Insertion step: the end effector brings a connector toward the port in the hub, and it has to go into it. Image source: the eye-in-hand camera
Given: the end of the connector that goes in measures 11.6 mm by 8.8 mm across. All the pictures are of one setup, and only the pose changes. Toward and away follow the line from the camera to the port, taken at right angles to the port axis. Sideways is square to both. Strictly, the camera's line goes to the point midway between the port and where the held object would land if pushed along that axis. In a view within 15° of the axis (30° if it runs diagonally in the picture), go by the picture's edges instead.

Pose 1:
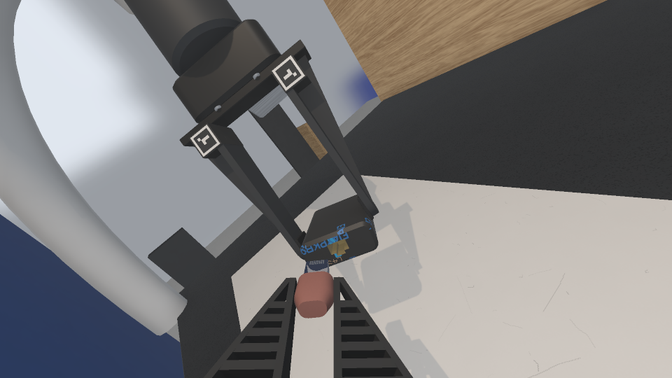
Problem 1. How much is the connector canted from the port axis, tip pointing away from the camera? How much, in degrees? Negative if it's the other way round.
2
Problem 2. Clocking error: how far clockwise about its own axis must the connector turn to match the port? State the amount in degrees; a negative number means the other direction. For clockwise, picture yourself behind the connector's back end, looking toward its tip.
-18
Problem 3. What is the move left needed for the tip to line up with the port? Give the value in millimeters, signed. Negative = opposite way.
-9.7
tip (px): [317, 265]
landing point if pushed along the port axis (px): [322, 245]

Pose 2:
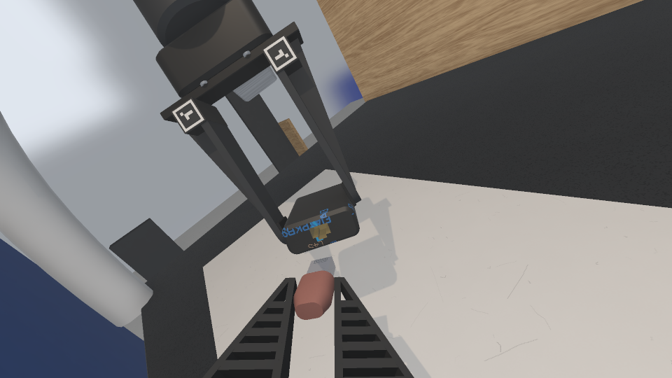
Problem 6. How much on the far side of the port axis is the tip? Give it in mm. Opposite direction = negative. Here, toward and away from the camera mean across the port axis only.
6.5
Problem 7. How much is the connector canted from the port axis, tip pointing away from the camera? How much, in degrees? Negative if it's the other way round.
-4
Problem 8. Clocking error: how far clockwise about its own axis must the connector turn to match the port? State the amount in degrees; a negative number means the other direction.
-1
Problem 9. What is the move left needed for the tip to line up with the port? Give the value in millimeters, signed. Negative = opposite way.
3.7
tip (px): [323, 263]
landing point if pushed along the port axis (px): [325, 240]

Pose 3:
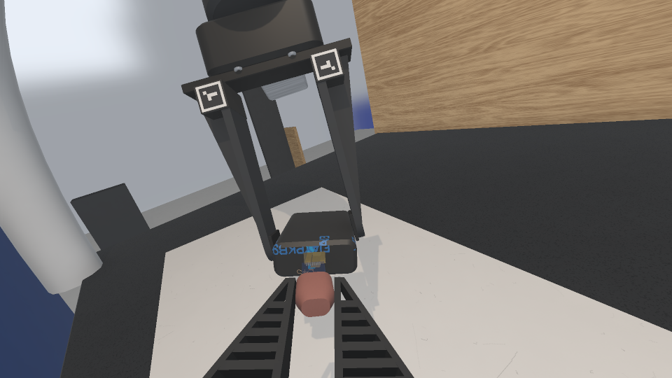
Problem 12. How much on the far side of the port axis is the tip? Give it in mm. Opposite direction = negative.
1.5
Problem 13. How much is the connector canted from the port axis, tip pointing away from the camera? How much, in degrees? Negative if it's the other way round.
1
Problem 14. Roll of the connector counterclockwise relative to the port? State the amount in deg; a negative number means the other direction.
-1
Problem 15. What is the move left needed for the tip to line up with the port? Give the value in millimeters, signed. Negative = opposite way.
0.2
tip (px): [313, 267]
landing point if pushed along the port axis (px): [314, 260]

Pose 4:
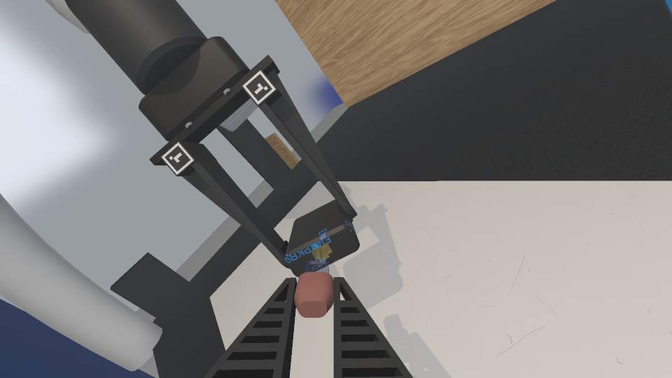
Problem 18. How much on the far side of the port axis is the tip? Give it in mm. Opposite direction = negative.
-5.7
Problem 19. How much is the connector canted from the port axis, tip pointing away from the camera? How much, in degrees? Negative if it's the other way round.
0
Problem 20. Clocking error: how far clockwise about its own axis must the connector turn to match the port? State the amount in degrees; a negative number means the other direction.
-26
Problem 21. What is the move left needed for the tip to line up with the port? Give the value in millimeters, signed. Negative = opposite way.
-2.3
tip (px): [317, 265]
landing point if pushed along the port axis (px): [318, 243]

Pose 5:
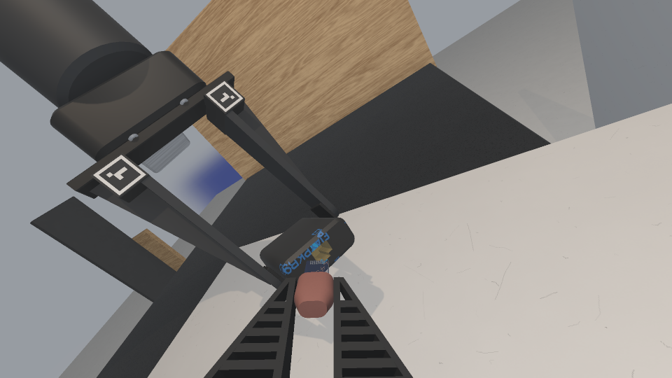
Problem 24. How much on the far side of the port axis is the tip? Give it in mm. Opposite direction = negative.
-5.2
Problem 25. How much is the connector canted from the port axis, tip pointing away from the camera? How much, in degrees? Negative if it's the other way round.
20
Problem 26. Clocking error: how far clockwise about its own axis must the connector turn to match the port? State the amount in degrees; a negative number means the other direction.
-29
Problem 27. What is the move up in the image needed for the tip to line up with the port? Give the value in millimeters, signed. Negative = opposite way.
8.2
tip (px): [317, 265]
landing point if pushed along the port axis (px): [309, 262]
